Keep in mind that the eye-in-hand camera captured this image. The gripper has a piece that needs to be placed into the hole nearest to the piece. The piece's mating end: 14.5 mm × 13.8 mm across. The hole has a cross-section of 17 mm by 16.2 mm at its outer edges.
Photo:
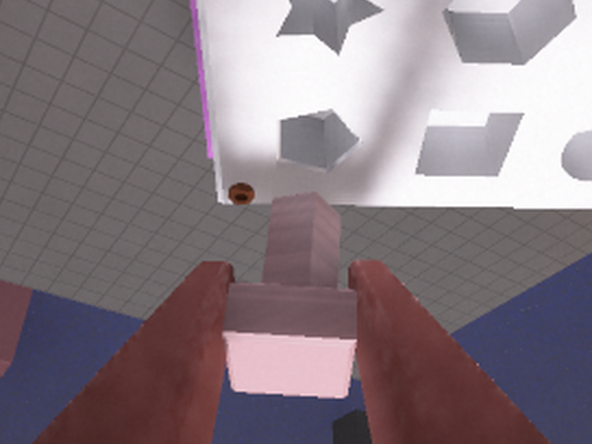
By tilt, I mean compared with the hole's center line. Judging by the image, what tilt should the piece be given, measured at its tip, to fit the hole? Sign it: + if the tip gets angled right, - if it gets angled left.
-4.9°

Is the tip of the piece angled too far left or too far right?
Too far right

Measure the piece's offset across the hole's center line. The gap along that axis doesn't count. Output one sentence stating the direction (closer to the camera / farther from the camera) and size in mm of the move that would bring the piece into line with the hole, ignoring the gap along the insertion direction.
Move it 10 mm closer to the camera.

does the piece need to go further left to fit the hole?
no

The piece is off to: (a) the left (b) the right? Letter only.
a

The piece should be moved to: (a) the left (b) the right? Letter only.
b
